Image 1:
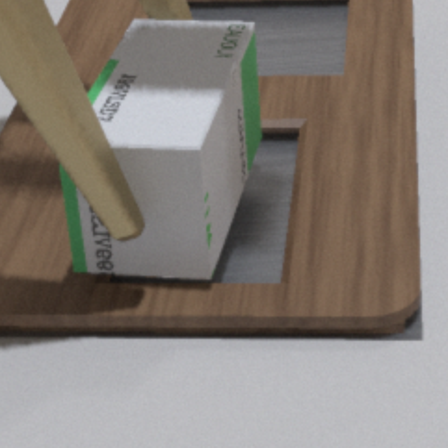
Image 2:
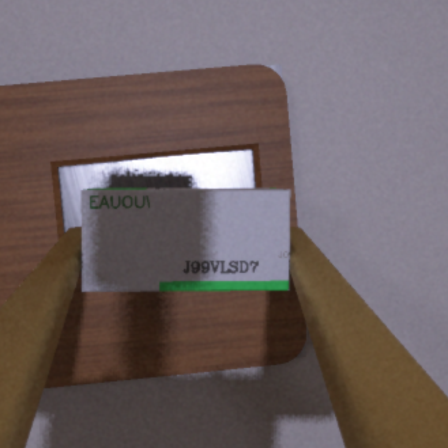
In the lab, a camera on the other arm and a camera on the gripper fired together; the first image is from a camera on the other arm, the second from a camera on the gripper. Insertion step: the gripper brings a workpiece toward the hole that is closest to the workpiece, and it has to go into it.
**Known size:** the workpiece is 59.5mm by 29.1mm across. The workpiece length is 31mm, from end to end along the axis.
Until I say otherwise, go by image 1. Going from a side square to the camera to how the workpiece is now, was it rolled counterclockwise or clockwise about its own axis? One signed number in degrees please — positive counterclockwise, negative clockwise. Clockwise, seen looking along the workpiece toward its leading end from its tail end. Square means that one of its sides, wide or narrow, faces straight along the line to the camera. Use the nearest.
-16
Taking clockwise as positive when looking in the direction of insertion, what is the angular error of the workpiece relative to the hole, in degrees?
5°
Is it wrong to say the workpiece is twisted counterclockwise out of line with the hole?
Yes
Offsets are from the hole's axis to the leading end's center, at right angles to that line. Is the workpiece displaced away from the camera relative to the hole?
No
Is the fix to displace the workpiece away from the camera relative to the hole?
Yes
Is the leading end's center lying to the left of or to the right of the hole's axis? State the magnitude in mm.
8 mm left
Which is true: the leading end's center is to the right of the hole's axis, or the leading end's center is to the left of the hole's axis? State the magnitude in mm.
8 mm left
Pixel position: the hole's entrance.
(210, 193)
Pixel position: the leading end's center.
(175, 201)
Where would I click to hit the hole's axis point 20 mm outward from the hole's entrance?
(204, 116)
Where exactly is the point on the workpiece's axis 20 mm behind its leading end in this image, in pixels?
(167, 123)
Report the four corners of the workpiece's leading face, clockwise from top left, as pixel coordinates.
(146, 135), (259, 140), (209, 279), (77, 272)
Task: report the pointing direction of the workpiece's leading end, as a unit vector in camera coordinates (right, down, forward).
[0.06, 0.90, 0.44]
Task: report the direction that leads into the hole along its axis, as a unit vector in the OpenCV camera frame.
[0.06, 0.90, 0.44]
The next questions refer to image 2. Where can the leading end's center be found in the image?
(182, 230)
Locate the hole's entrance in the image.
(160, 211)
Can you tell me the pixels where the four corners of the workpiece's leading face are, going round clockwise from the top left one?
(95, 189), (269, 189), (268, 271), (96, 272)
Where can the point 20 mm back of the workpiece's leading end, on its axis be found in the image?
(185, 236)
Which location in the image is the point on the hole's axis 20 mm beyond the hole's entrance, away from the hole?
(160, 215)
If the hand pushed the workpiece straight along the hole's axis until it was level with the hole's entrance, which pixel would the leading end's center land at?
(182, 230)
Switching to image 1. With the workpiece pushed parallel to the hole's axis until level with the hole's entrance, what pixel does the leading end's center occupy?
(175, 209)
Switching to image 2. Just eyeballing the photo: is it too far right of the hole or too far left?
It's too far right.
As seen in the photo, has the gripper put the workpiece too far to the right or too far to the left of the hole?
It has put it too far to the right.
